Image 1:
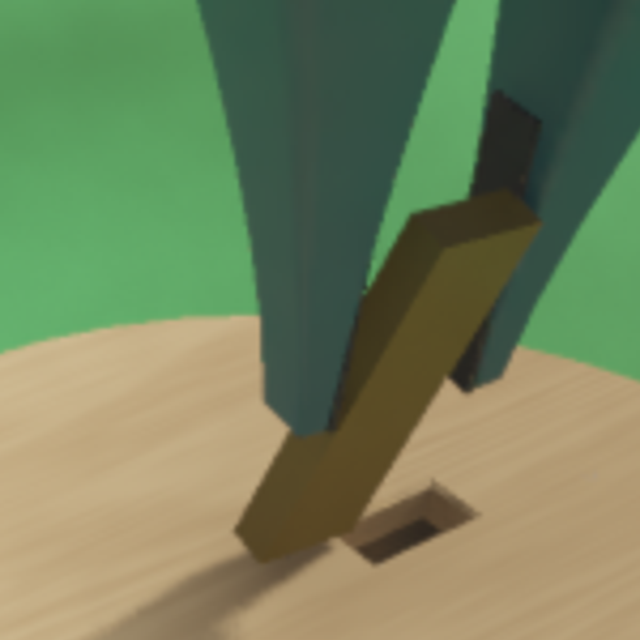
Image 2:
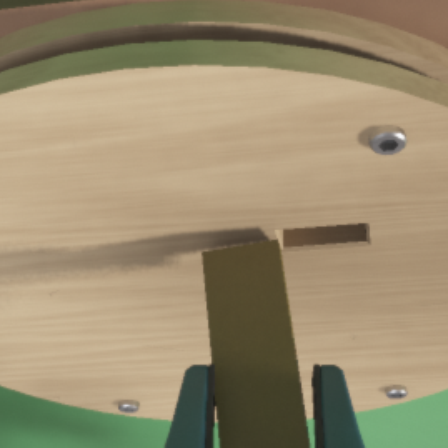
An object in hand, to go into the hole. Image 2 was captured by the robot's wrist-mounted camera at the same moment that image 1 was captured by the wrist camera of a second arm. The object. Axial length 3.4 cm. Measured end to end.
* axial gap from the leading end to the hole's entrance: 2.1 mm
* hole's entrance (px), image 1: [404, 521]
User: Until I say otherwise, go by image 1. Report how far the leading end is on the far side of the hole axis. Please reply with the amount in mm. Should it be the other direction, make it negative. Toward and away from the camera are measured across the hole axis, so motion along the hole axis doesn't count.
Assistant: -7.5
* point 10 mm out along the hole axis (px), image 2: [328, 305]
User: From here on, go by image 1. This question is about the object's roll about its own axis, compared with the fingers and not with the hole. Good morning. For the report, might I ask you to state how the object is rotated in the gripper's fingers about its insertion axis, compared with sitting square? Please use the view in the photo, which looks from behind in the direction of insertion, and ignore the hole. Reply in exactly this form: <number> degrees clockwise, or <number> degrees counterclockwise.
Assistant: 7 degrees counterclockwise
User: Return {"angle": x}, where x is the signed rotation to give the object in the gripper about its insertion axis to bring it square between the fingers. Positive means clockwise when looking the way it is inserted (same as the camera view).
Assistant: {"angle": 7}
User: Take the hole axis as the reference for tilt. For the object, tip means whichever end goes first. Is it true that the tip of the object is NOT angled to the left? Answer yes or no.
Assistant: no
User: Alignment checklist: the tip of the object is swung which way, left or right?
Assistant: left
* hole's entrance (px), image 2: [323, 237]
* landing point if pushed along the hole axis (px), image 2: [241, 236]
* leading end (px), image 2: [241, 249]
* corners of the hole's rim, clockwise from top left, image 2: [278, 231], [365, 224], [367, 244], [283, 250]
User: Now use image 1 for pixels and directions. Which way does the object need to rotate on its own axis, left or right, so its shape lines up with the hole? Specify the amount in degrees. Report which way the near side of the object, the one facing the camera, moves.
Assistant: right, 1°
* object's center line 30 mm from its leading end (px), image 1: [452, 261]
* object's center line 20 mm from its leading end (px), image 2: [260, 407]
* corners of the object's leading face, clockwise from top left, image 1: [232, 531], [324, 499], [351, 532], [260, 565]
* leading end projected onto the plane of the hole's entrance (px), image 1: [288, 551]
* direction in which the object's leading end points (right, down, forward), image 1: [-0.30, 0.60, 0.74]
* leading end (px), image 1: [292, 531]
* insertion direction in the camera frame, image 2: [0.00, -0.71, 0.70]
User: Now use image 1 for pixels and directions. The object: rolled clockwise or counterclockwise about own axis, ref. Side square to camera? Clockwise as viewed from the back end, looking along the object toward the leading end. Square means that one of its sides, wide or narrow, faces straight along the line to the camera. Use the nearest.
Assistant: clockwise
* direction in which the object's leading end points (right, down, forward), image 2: [-0.13, -0.84, 0.52]
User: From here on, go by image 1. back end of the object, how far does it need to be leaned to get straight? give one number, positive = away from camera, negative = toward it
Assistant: +4°
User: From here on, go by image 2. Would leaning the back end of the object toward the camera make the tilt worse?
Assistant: No
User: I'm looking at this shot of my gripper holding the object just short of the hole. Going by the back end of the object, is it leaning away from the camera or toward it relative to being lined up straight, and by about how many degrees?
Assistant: Away from the camera, 13°
